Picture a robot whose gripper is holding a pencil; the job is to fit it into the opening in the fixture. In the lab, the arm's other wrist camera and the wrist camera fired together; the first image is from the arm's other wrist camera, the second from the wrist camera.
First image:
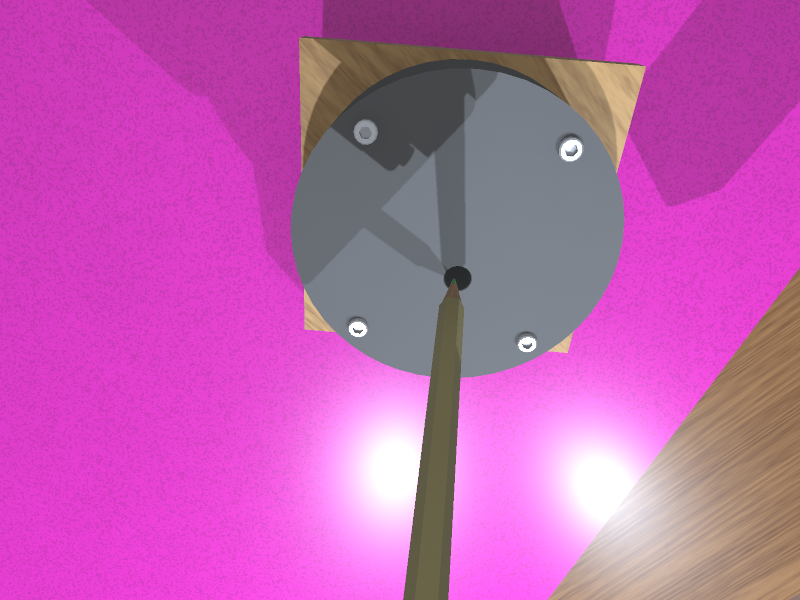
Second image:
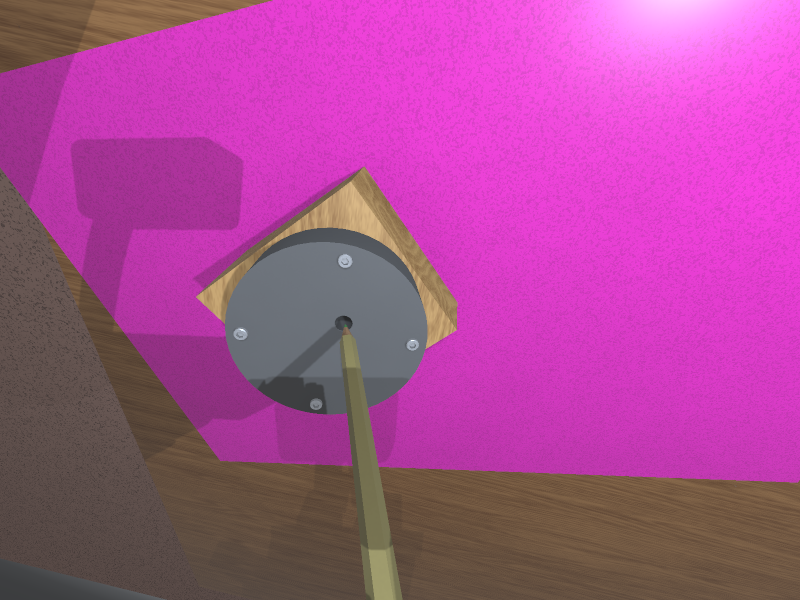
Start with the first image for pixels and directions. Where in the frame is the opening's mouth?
(457,278)

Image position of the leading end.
(454,279)

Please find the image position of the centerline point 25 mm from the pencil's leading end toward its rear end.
(450,325)

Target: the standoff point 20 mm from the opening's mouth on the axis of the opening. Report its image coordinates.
(460,309)

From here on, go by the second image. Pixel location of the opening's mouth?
(343,323)

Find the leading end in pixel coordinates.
(345,325)

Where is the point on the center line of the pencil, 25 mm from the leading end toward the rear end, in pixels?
(349,351)

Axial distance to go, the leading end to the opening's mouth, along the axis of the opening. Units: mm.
0.2 mm

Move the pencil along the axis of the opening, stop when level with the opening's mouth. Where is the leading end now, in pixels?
(345,324)

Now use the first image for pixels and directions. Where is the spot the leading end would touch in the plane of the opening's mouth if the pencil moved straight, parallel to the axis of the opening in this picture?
(454,279)

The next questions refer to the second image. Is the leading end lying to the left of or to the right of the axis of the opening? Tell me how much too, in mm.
right, 1.0 mm

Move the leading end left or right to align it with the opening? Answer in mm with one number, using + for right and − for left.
-1.0

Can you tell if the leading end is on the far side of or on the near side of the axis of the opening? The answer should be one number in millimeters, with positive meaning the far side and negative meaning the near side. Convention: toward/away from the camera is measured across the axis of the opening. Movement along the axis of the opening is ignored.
0.6

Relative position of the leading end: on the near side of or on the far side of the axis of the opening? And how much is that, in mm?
far side, 0.6 mm

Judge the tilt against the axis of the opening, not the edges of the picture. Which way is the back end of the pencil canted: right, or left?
It's canted right.

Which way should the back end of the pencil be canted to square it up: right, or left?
It should be canted left.
